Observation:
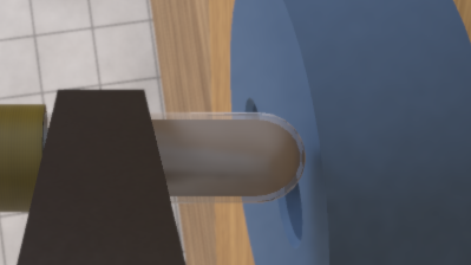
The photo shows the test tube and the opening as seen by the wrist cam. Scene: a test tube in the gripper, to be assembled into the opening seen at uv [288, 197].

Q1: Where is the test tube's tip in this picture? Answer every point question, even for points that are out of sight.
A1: (303, 157)

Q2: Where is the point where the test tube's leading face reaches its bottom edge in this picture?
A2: (303, 166)

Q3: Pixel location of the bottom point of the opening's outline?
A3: (294, 241)

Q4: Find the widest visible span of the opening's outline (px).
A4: 90

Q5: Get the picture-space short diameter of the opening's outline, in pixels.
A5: 20

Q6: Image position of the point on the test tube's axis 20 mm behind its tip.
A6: (181, 158)

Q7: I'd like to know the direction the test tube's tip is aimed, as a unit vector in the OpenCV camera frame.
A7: [1.00, 0.00, -0.01]

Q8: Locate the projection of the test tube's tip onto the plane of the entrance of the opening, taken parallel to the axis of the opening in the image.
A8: (319, 155)

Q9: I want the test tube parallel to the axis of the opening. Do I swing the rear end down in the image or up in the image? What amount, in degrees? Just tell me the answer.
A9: 8° down

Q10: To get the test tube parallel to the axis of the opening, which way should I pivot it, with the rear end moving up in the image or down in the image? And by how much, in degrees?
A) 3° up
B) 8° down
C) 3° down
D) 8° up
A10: B

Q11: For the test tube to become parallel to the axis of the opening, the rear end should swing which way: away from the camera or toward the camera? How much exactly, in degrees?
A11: 1° toward

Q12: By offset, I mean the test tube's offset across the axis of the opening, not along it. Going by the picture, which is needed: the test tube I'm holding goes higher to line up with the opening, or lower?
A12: lower

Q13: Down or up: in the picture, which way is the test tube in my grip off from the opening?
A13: up

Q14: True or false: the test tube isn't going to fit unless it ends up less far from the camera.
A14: False

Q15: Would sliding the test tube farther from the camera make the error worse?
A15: No
